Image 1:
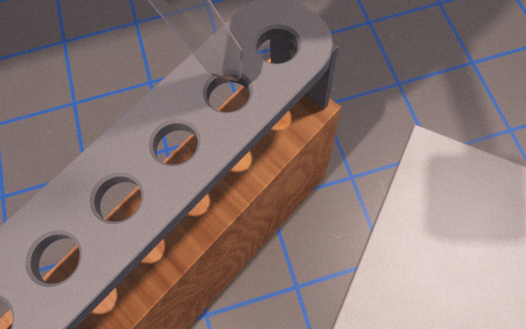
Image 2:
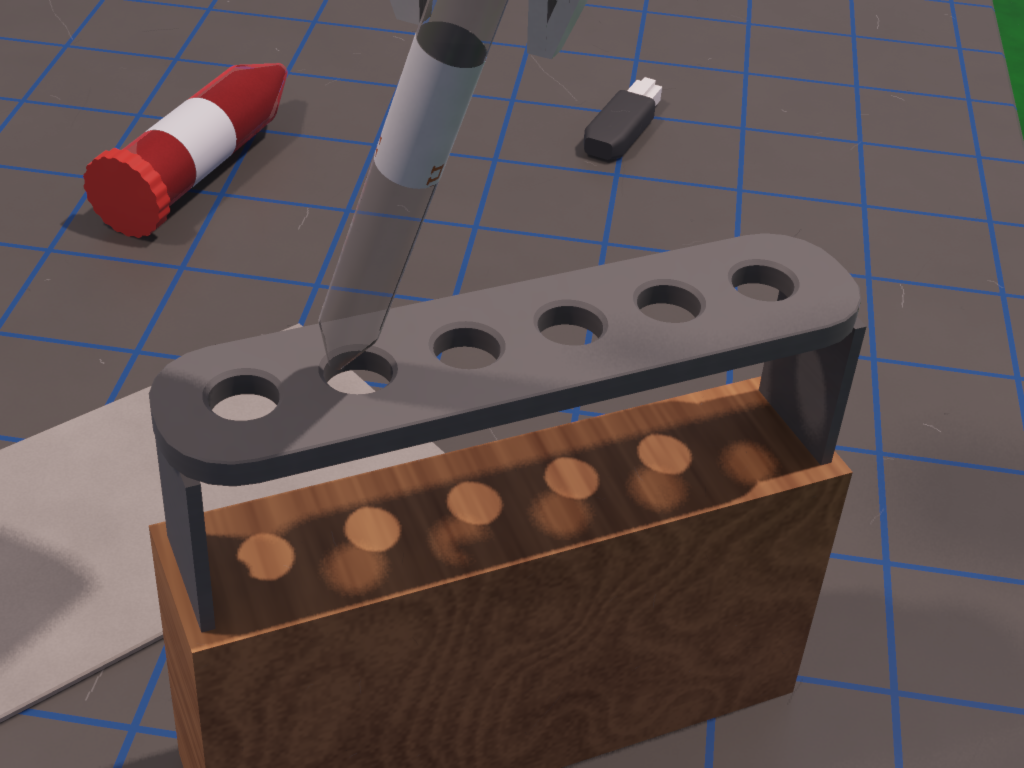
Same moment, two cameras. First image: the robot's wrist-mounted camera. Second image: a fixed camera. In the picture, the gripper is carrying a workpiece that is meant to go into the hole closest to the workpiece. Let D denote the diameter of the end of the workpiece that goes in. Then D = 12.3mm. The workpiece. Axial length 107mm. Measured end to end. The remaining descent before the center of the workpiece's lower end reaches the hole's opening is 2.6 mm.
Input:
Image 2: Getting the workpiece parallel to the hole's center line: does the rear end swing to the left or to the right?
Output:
Left

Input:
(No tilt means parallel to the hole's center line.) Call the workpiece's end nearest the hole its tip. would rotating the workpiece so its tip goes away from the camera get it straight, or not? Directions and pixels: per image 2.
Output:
no

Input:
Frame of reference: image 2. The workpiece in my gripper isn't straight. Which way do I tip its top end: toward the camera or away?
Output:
Away from the camera.

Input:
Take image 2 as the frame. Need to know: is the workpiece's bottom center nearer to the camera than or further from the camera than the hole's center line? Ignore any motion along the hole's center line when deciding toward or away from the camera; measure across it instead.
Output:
Nearer

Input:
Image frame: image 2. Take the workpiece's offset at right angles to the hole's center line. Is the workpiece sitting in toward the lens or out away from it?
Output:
in
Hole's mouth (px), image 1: [227, 91]
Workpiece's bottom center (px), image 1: [237, 76]
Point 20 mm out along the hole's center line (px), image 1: [220, 54]
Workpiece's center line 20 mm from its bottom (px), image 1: [210, 41]
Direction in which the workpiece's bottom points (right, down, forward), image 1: [0.33, 0.34, 0.88]
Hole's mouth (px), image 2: [358, 368]
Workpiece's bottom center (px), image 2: [335, 364]
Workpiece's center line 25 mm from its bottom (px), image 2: [367, 276]
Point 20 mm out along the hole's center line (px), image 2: [357, 289]
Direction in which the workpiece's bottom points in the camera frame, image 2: [-0.32, 0.66, 0.68]
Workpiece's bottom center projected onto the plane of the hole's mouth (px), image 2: [335, 374]
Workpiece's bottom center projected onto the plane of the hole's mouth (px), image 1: [237, 81]
